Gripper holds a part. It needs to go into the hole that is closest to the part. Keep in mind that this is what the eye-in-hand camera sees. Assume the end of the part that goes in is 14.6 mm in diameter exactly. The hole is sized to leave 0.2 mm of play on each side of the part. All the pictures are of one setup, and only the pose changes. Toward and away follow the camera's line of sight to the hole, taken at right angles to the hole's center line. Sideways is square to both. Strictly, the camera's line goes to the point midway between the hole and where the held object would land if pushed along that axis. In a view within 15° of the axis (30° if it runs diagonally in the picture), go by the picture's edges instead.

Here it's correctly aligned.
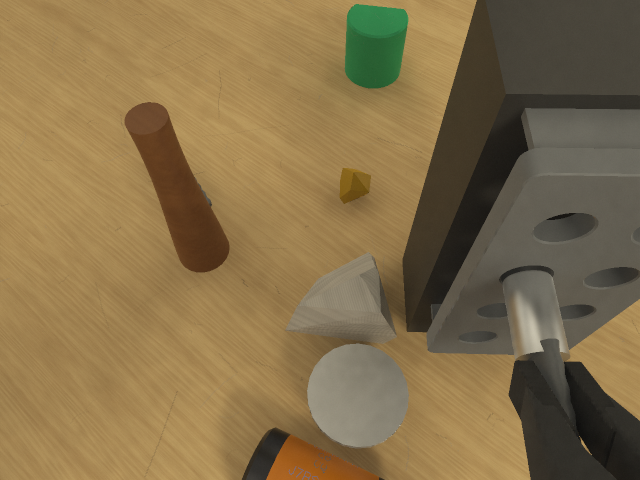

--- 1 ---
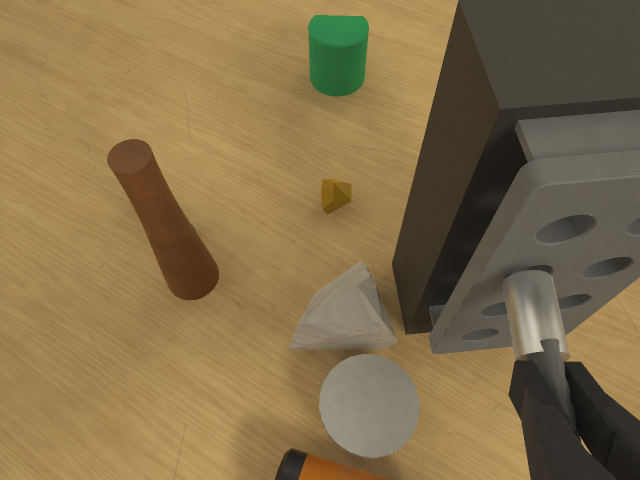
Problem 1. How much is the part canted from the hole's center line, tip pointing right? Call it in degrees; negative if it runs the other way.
+7

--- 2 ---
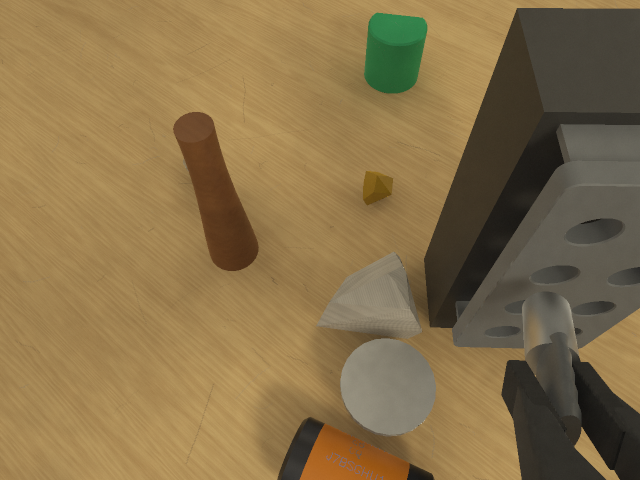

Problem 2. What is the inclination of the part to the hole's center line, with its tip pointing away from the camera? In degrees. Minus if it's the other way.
+31

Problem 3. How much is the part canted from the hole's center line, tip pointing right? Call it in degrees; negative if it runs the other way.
+2

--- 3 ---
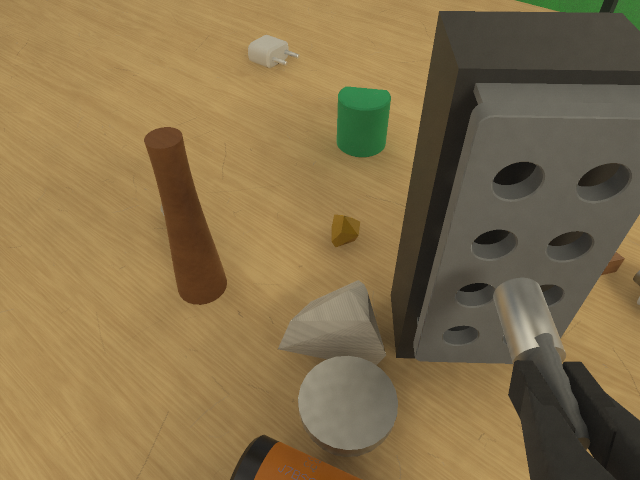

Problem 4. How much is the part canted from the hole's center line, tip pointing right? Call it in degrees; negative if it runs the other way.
-1

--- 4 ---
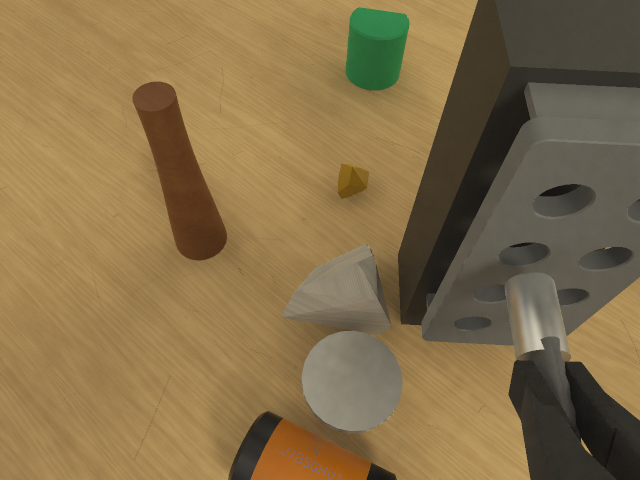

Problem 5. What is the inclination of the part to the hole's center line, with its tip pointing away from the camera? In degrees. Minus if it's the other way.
+3

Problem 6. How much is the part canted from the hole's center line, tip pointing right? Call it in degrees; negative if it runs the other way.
0
